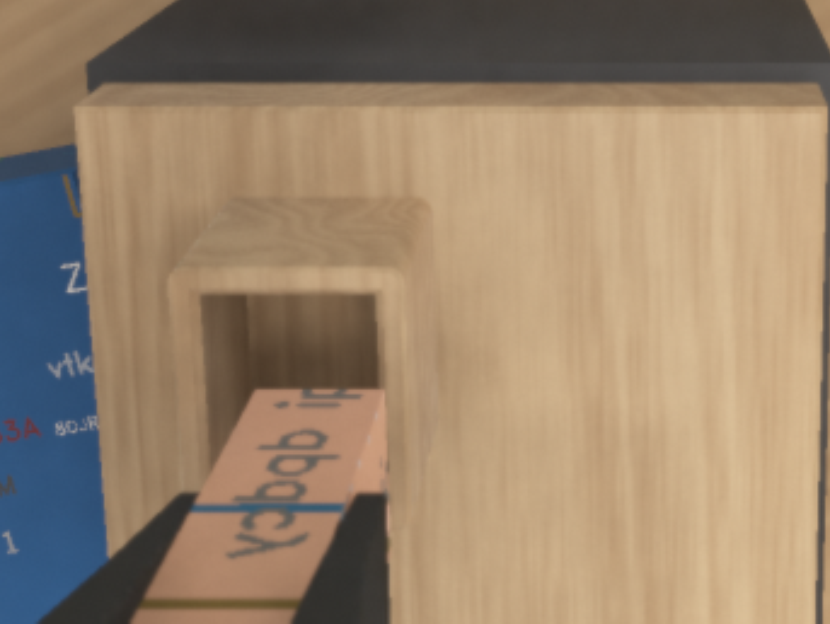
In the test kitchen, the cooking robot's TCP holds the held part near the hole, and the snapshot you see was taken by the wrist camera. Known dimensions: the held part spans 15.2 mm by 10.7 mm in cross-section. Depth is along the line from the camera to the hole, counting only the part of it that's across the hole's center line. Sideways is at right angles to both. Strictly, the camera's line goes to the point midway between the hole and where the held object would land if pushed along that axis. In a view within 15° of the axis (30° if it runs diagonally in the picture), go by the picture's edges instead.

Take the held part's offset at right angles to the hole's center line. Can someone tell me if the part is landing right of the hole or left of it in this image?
It's landing right of it.
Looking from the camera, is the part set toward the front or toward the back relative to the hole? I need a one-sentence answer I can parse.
It is set toward the back.
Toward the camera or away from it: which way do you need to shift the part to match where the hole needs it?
Toward
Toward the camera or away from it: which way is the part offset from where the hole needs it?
Away
